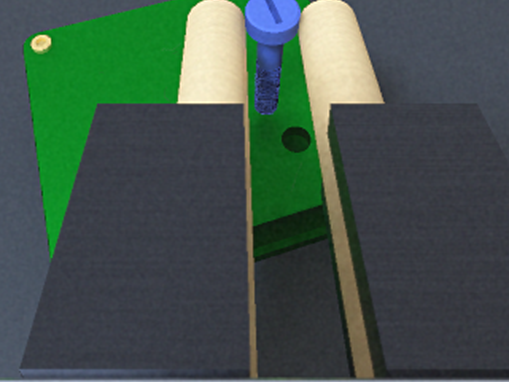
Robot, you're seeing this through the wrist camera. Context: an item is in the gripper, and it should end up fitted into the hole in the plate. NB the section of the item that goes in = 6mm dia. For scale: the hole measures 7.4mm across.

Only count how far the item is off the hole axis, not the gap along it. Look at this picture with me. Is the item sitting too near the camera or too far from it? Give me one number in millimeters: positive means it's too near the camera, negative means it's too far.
-6 mm
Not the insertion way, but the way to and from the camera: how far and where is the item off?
6 mm too far from the camera
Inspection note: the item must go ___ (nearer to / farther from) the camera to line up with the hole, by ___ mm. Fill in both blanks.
Nearer to, 6 mm
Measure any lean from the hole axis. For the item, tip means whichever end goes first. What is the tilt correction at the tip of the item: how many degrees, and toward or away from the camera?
2° away from the camera
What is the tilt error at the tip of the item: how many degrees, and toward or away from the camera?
2° toward the camera
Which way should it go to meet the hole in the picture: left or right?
Right
